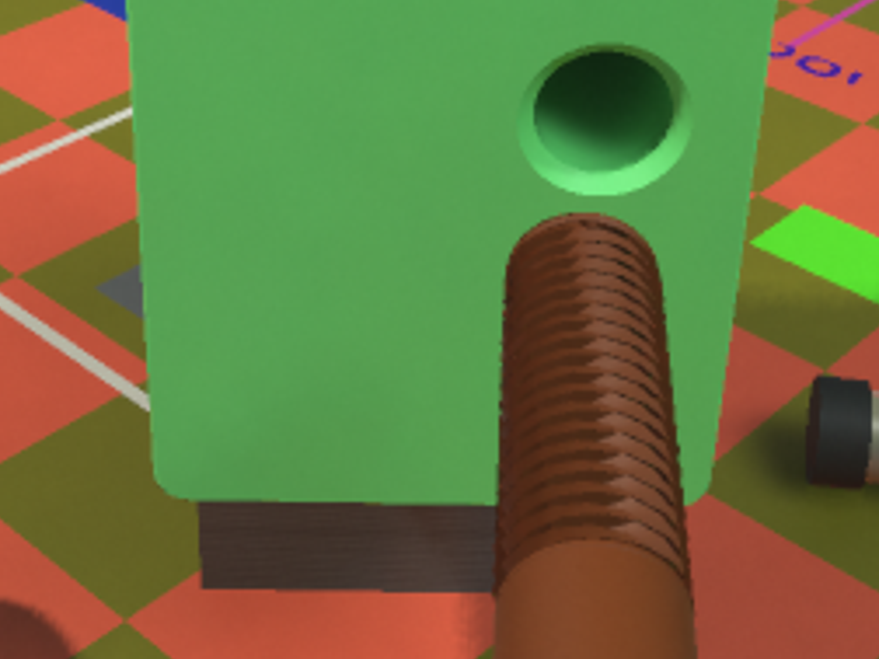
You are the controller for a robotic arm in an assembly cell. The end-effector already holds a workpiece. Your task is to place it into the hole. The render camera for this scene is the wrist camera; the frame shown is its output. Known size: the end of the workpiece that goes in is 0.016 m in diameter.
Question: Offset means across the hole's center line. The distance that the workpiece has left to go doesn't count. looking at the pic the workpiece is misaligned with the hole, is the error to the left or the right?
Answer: to the left
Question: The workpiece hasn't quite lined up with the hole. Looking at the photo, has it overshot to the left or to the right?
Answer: It has overshot to the left.
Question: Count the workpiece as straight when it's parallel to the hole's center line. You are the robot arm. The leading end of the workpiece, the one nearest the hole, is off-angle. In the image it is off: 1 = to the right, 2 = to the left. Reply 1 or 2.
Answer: 1
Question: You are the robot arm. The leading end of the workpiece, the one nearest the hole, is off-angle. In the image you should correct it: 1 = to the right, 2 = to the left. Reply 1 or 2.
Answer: 2
